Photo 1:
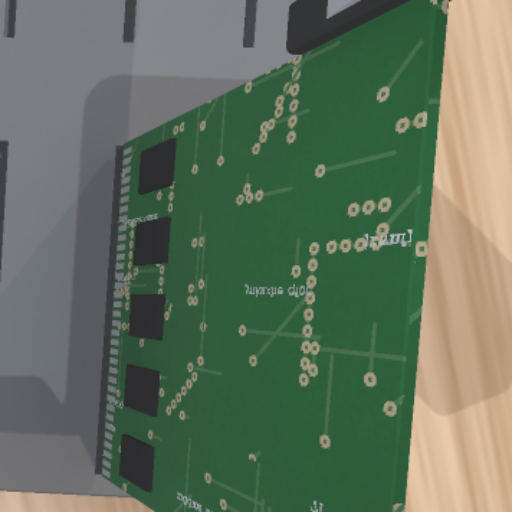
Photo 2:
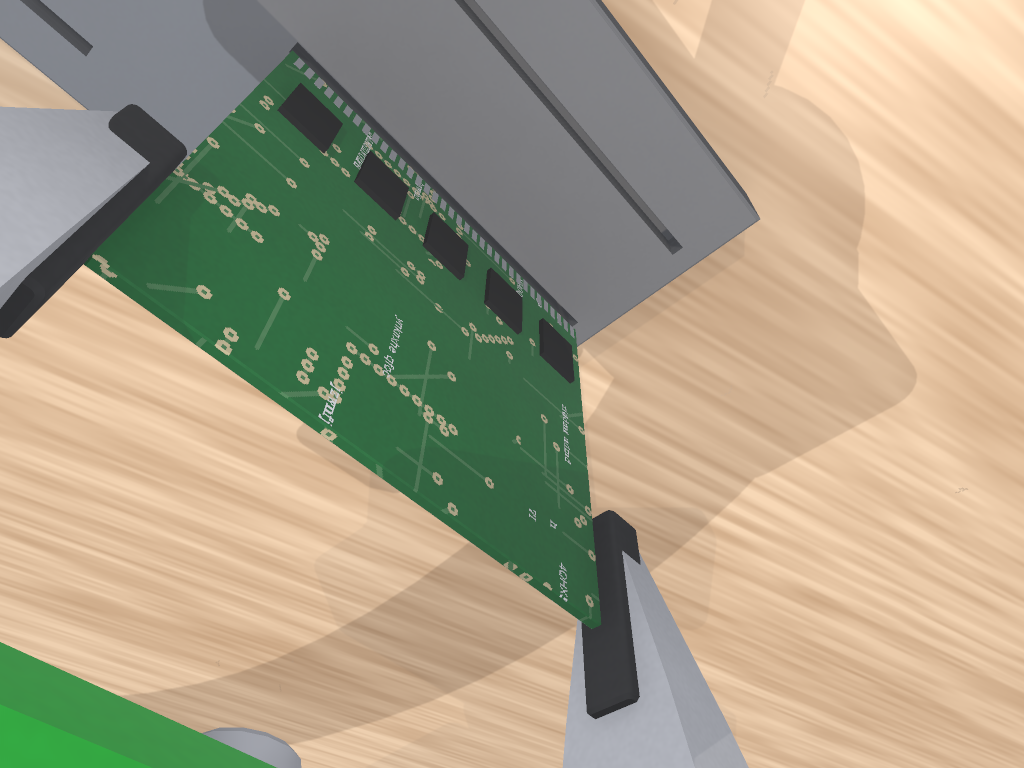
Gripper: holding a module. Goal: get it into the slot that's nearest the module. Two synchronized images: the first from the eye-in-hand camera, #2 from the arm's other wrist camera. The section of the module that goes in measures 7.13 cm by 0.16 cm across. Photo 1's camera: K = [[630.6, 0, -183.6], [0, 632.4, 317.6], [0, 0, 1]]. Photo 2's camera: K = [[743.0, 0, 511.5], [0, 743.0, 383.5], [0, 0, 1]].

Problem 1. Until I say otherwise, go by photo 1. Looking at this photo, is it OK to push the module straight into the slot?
Yes. It's lined up and straight, so guide it straight in.
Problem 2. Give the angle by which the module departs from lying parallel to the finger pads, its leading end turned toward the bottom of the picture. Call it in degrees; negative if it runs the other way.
-0.2
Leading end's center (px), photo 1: [115, 311]
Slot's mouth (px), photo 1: [110, 311]
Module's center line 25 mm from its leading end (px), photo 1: [181, 316]
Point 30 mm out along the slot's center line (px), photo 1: [189, 316]
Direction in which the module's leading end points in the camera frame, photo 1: [0.02, -0.04, 1.00]
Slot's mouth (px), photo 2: [449, 202]
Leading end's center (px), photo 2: [447, 208]
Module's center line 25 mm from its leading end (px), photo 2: [433, 277]
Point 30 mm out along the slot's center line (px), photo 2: [432, 284]
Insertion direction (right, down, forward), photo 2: [0.02, -0.61, 0.79]
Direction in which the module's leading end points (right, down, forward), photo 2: [0.02, -0.61, 0.79]
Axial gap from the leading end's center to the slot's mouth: 2.7 mm
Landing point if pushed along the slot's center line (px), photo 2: [449, 202]
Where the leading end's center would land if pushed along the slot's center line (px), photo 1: [110, 311]
